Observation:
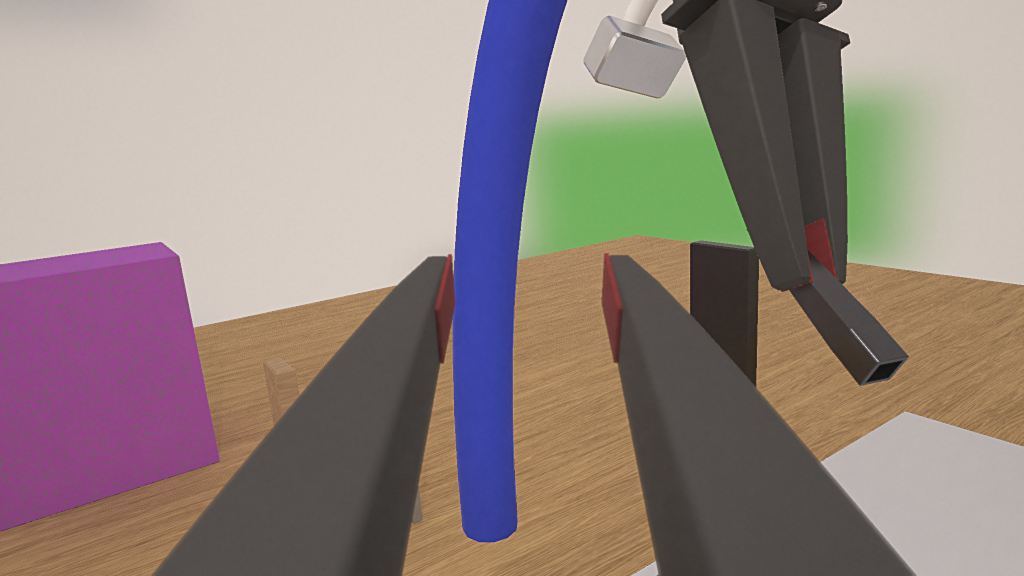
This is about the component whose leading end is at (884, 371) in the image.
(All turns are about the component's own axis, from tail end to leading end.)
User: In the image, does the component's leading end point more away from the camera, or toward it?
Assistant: toward
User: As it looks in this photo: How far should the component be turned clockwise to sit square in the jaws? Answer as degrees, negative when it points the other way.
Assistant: 16
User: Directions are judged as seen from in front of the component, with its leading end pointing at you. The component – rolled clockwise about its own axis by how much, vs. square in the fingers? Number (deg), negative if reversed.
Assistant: -16
